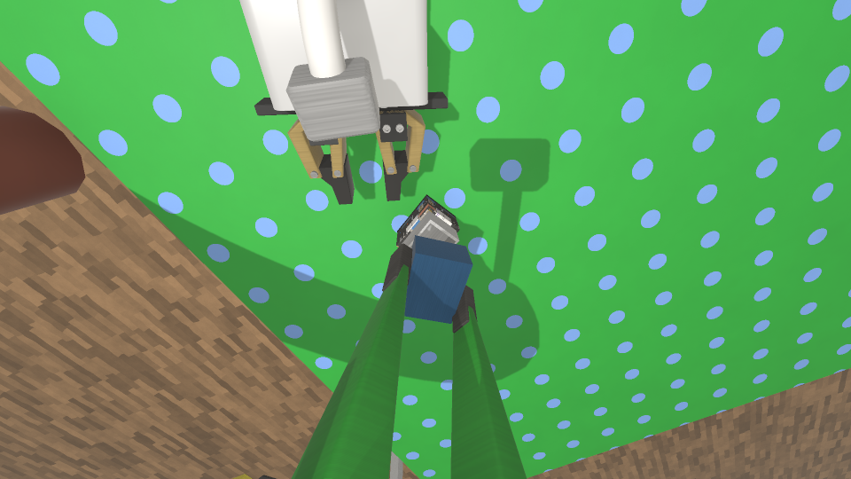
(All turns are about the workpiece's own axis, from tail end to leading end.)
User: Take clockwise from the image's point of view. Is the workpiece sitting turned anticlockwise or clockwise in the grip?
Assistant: Anticlockwise
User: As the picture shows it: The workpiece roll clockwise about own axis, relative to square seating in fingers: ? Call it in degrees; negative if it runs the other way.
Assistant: -24
